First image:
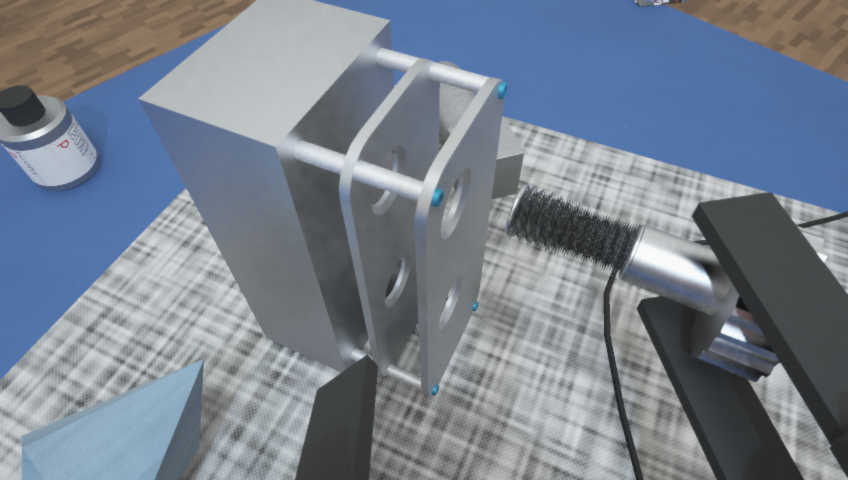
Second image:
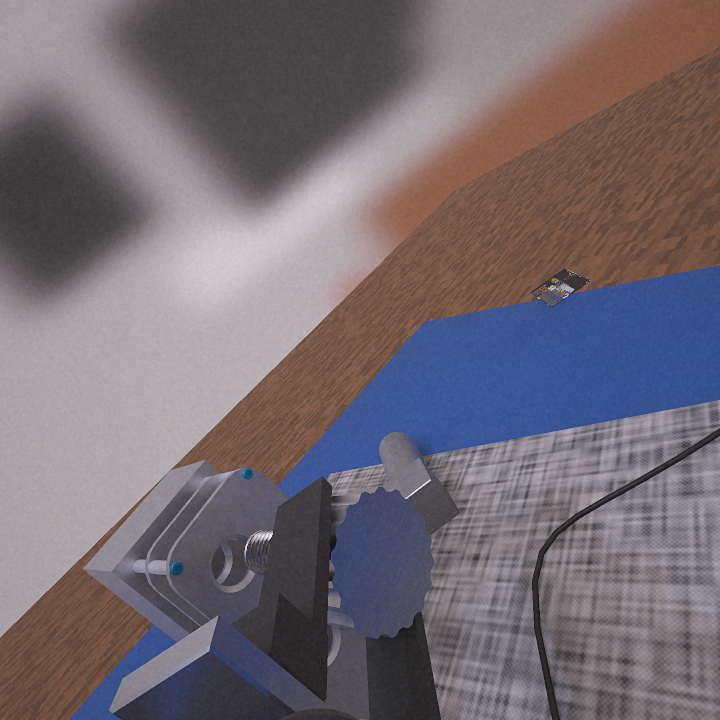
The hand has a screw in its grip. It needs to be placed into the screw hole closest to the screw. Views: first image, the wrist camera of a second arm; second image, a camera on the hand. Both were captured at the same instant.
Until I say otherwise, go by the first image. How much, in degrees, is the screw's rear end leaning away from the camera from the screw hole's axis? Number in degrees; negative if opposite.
-1.4
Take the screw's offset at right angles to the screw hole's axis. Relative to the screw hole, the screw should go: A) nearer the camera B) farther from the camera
A
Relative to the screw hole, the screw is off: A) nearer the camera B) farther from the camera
B
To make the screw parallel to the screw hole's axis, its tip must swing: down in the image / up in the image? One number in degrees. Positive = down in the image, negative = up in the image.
+1.6
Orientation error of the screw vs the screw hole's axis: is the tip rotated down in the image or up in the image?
up
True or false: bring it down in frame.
True
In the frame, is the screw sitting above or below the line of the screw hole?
Above
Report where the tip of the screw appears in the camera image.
[515, 209]
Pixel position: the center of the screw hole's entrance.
[456, 203]
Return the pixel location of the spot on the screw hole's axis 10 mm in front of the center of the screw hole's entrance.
[490, 215]
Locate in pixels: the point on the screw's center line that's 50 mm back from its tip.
[703, 278]
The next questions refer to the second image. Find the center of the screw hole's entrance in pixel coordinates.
[233, 562]
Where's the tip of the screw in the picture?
[262, 551]
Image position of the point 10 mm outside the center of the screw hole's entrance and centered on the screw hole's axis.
[246, 563]
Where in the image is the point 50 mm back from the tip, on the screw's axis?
[345, 556]
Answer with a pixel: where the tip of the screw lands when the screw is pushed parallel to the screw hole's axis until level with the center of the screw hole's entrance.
[241, 551]
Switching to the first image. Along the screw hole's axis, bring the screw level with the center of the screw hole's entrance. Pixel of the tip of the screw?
[463, 191]
